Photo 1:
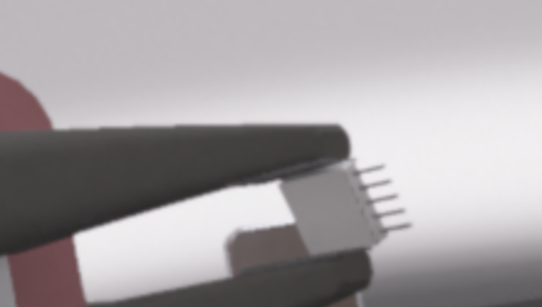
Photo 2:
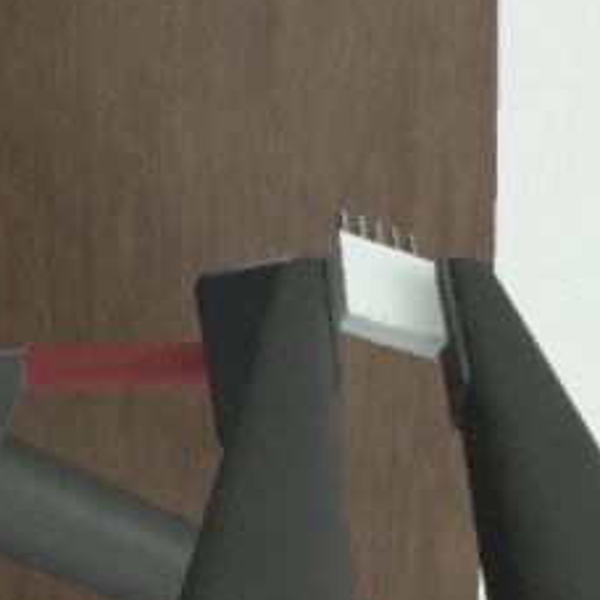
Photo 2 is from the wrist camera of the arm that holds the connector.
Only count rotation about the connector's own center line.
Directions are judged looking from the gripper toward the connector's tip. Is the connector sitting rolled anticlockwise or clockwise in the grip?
clockwise

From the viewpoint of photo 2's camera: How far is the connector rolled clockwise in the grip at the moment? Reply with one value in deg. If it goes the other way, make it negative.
23
